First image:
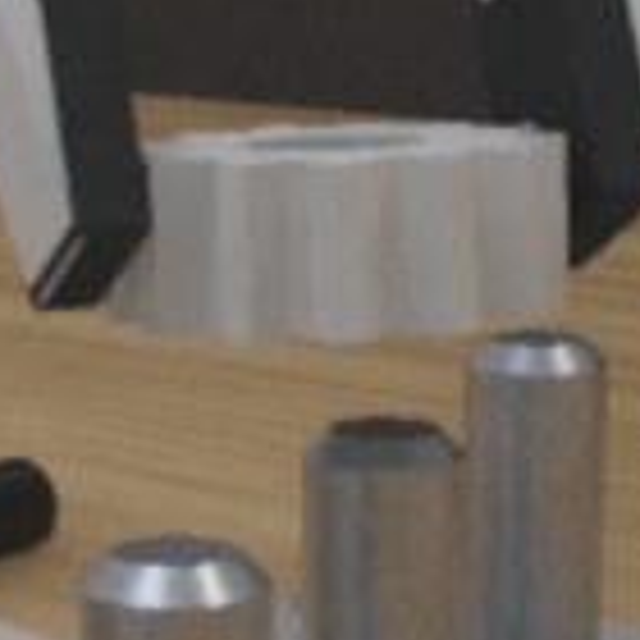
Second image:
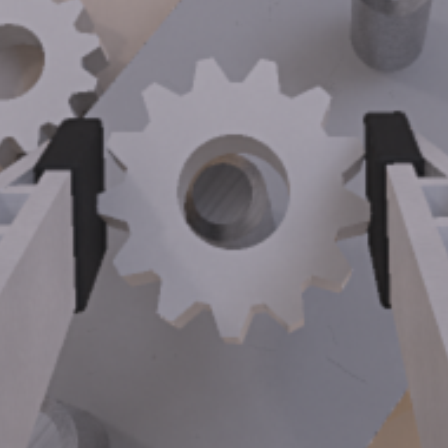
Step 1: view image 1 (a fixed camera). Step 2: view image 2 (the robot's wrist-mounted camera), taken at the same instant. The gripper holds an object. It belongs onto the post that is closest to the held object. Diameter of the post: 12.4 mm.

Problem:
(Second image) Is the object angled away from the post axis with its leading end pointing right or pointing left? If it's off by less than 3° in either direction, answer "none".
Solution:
none
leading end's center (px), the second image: (237, 206)
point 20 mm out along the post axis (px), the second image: (211, 162)
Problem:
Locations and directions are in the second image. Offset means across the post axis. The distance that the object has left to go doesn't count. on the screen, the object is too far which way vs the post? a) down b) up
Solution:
a
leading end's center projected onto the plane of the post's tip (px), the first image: (336, 421)
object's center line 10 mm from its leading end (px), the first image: (333, 176)
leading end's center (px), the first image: (337, 309)
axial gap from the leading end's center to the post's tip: 8.5 mm
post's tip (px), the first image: (384, 427)
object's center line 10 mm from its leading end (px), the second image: (234, 194)
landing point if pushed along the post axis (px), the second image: (241, 218)
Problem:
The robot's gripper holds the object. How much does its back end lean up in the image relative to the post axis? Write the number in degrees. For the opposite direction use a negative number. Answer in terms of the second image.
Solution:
-2
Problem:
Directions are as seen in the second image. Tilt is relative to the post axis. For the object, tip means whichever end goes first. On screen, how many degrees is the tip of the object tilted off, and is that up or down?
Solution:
2°, up
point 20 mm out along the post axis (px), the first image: (386, 160)
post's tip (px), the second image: (222, 193)
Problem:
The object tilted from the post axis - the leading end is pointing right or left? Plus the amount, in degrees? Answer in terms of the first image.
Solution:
right, 2°
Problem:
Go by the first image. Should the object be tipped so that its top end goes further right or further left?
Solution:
right
